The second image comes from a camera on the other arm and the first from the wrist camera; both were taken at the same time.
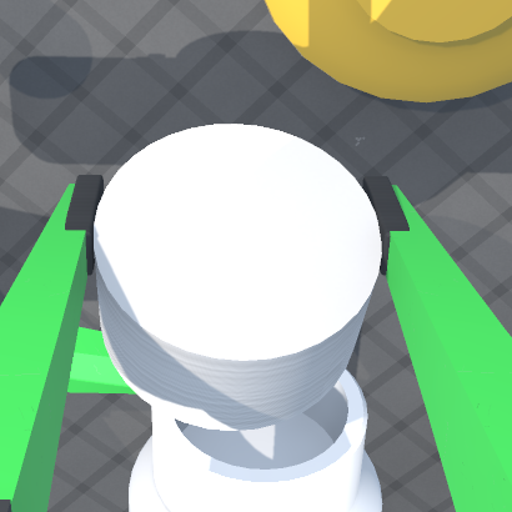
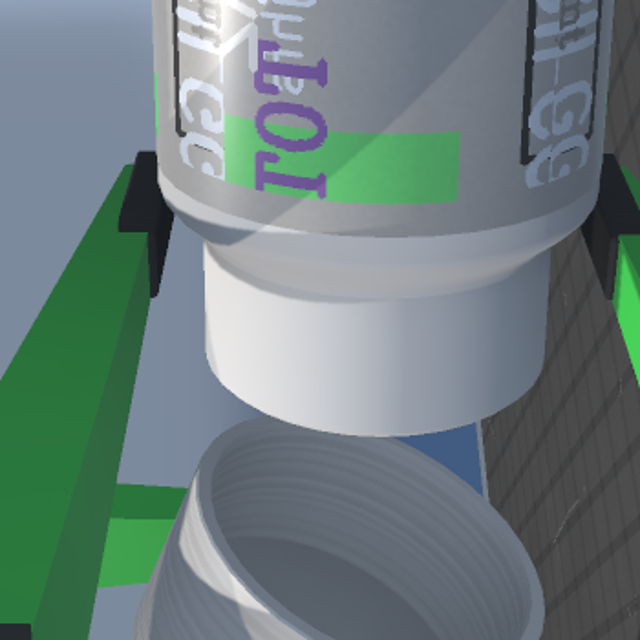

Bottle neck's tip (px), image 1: (259, 400)
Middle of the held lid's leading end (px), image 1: (229, 308)
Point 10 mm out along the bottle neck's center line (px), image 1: (261, 363)
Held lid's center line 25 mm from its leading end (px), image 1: (238, 233)
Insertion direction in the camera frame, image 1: [-0.02, 0.89, 0.46]
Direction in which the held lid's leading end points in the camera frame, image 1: [-0.06, 0.67, 0.74]
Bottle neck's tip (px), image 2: (374, 348)
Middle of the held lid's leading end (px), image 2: (372, 532)
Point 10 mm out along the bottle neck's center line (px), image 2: (372, 414)
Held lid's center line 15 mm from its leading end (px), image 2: (331, 617)
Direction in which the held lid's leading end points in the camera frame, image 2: [0.37, -0.88, -0.31]
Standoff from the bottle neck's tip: 23.9 mm
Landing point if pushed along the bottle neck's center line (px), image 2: (376, 374)
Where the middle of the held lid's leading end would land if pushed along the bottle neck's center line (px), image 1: (226, 400)

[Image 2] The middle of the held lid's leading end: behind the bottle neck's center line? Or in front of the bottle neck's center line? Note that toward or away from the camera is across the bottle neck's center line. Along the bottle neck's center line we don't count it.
In front

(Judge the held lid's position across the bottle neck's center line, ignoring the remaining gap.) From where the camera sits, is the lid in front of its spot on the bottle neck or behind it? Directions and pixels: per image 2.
in front

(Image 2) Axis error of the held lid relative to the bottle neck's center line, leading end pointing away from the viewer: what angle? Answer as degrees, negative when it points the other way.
-1

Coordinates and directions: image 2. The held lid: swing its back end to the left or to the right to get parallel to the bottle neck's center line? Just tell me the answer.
Right

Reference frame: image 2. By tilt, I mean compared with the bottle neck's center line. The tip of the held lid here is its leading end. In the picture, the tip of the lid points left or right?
right
